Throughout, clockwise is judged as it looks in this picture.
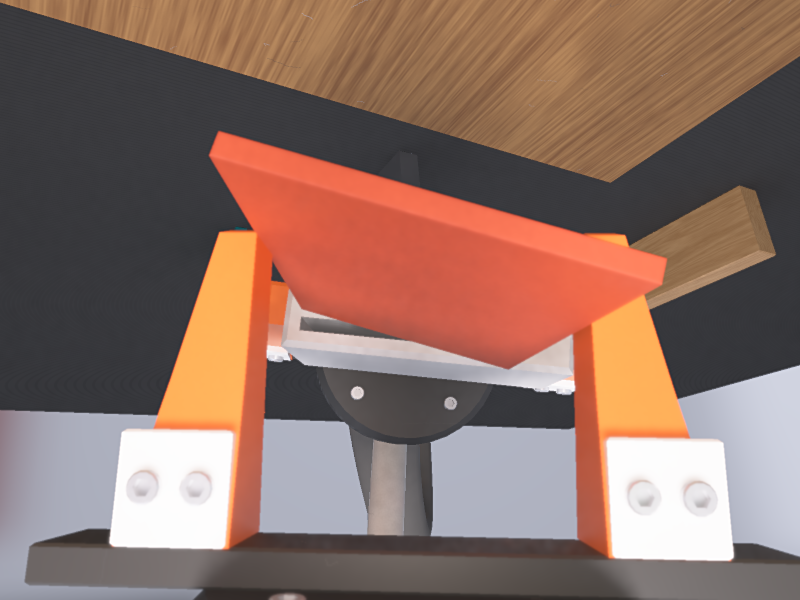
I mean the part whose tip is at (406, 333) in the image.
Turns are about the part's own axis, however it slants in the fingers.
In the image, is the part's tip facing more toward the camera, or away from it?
away

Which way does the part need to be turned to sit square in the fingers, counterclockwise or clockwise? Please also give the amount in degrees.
15 deg counterclockwise
